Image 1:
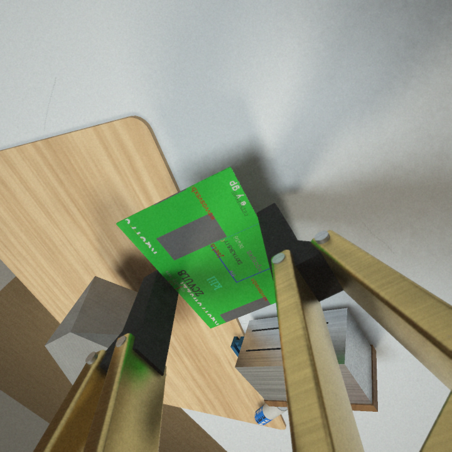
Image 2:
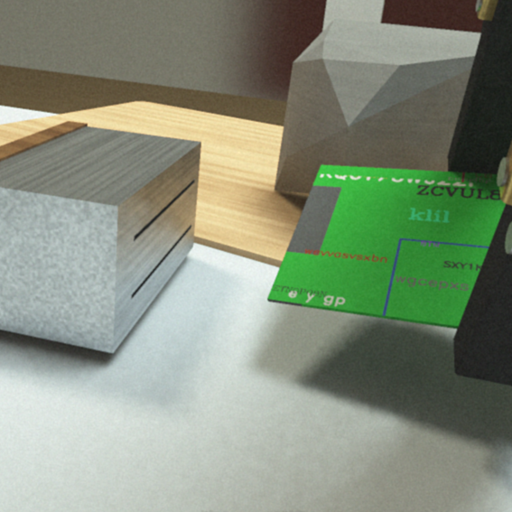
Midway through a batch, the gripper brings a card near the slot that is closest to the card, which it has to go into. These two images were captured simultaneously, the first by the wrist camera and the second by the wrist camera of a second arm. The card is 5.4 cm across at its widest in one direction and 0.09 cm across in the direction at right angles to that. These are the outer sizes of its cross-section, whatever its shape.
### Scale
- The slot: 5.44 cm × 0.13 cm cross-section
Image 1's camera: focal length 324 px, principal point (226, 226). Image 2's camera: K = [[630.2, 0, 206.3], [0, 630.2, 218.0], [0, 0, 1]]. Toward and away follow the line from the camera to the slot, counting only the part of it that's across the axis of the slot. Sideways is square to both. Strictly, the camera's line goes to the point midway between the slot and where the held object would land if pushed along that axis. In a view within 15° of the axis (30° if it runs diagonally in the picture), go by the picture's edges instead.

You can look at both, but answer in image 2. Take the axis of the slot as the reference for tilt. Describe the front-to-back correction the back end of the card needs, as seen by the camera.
Leaning away from the camera
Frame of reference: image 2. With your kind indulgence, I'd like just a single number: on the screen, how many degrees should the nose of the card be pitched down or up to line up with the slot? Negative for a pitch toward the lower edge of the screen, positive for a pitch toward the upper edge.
+4°
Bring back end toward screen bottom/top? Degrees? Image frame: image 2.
Toward screen bottom, 4°
